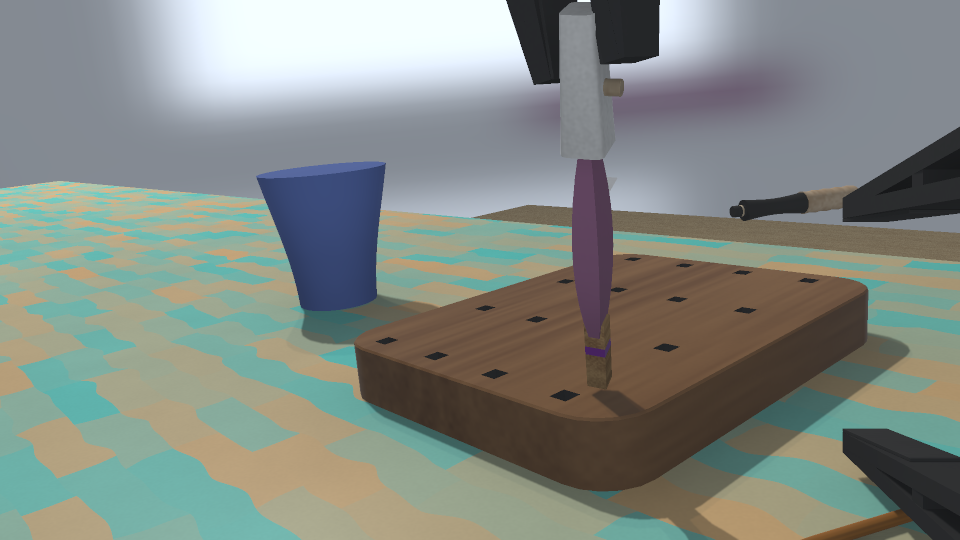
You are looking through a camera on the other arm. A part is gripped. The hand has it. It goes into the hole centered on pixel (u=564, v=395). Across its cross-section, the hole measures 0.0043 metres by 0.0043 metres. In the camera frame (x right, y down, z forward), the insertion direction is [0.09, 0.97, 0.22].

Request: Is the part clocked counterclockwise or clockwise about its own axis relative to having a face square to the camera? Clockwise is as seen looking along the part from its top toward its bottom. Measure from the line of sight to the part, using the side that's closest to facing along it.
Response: Clockwise
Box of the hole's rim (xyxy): [549, 389, 580, 401]

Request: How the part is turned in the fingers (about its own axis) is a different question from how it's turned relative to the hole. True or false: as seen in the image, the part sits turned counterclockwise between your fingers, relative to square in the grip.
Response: True
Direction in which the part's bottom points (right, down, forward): [0.12, 0.82, 0.56]

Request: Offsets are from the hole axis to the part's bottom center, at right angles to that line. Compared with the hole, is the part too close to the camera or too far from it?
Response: Too far

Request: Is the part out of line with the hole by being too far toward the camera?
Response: No
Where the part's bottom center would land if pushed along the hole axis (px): (600, 390)
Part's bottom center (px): (599, 381)

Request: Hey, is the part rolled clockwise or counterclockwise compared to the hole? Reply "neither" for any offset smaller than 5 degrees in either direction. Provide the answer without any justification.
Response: Counterclockwise

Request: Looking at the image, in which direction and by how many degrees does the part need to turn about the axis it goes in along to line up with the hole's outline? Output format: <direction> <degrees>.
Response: clockwise 22

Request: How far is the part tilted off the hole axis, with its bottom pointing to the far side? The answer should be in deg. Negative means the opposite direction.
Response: 21

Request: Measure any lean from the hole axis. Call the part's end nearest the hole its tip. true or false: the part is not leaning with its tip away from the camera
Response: false
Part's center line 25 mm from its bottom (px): (594, 278)
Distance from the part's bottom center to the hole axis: 7.2 mm
